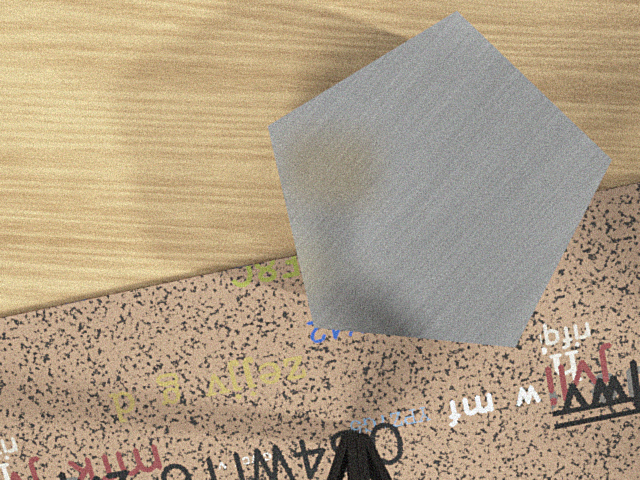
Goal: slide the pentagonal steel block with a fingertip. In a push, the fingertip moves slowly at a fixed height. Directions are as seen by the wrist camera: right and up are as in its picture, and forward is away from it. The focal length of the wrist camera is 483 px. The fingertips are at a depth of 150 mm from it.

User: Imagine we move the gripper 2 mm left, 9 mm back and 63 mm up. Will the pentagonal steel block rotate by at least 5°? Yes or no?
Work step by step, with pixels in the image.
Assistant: The push goes from (354, 443) to (350, 241).
In the image, it goes mostly up.
The center of mass is at (420, 195). Projected to the push's height, it's at (413, 194).
The push's line passes left of the center of mass.
Pushing up, left of the center of mass, turns it clockwise.
Answer: Yes
